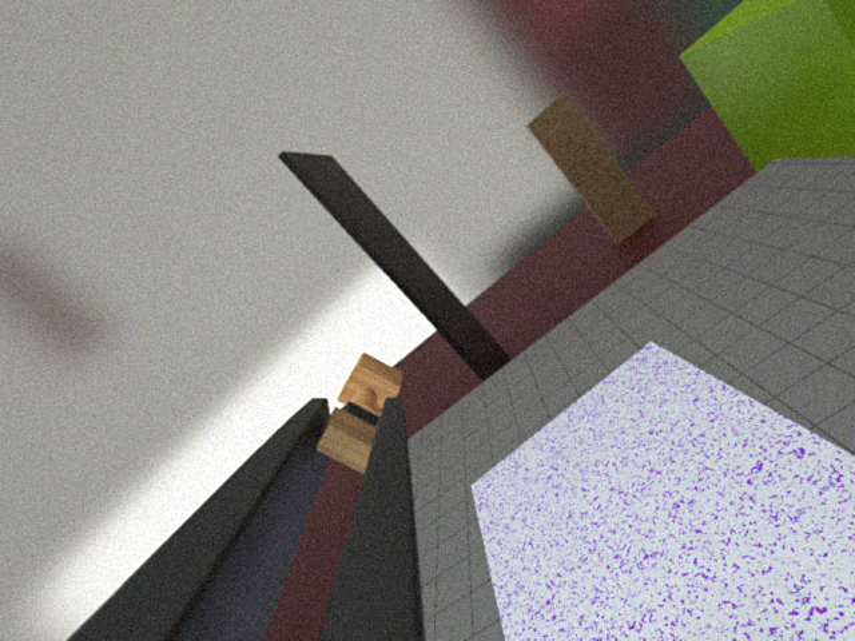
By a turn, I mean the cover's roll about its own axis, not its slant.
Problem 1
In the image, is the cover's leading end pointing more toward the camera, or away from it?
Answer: away

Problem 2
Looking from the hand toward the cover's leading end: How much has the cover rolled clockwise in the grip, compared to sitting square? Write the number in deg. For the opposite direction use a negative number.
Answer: 30

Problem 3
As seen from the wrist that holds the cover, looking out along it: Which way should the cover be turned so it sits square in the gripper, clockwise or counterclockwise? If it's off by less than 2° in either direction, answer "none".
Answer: counterclockwise

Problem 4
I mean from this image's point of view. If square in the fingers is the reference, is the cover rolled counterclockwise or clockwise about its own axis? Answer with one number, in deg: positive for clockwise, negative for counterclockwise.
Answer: 30

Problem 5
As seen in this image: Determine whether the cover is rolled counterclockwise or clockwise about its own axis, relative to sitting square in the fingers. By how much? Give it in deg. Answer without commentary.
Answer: 30° clockwise
